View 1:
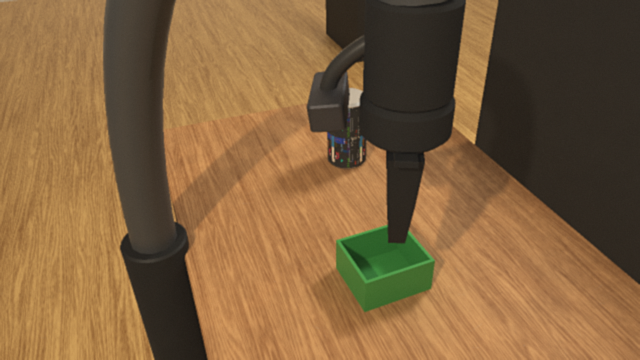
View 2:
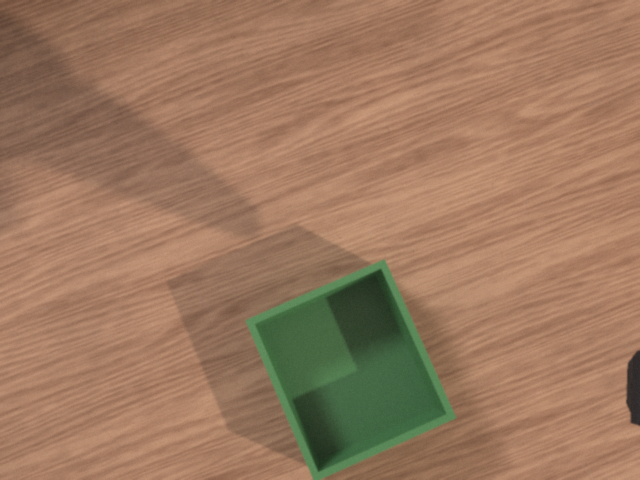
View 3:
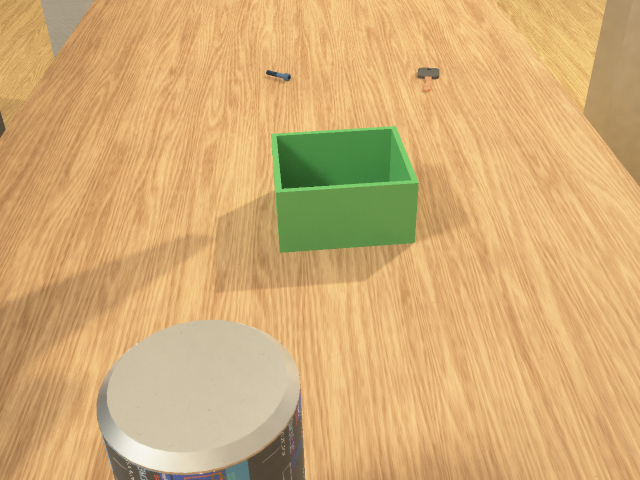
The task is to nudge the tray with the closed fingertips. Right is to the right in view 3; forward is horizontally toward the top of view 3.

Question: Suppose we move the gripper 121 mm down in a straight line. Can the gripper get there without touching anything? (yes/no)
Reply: yes
